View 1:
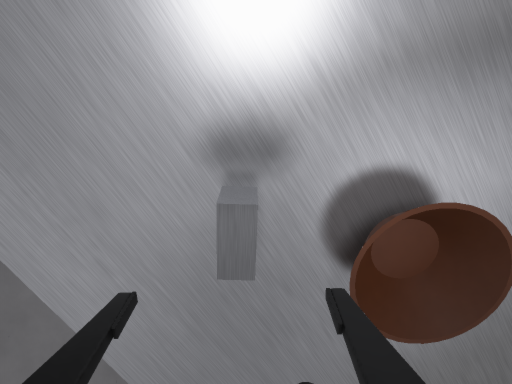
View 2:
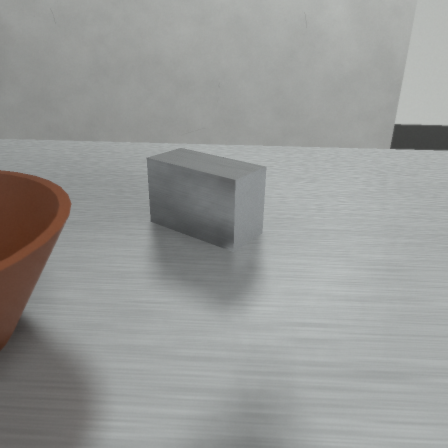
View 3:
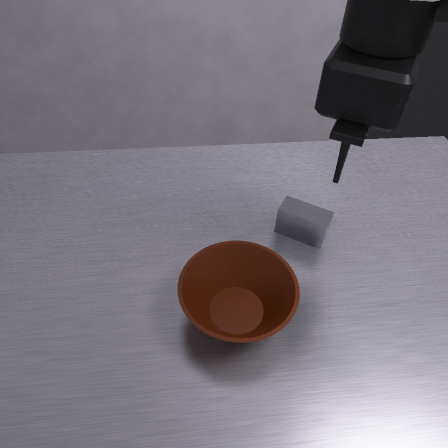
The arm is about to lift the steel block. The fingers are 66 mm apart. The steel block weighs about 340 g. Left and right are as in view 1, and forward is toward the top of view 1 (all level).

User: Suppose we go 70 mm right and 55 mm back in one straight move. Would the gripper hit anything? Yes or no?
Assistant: No
